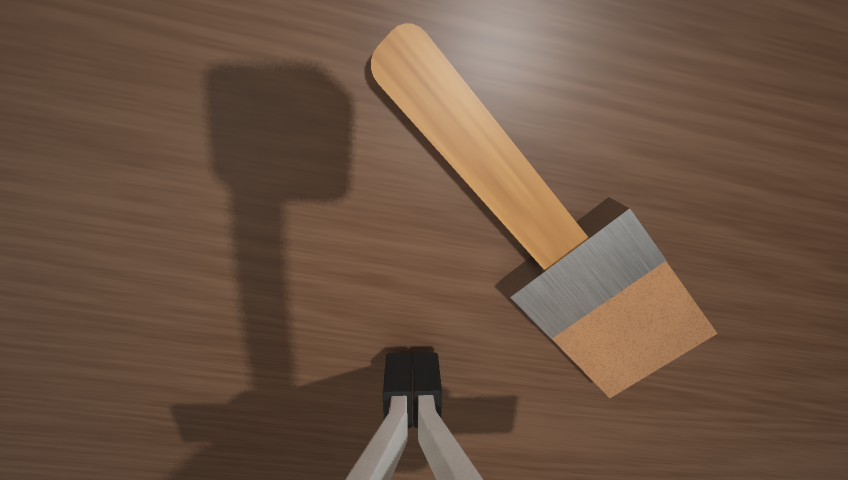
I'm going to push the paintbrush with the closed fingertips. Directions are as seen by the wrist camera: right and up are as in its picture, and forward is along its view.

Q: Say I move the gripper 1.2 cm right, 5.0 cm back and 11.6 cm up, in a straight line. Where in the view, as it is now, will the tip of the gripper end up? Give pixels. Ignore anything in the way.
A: [450, 16]

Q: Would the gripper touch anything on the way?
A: Yes
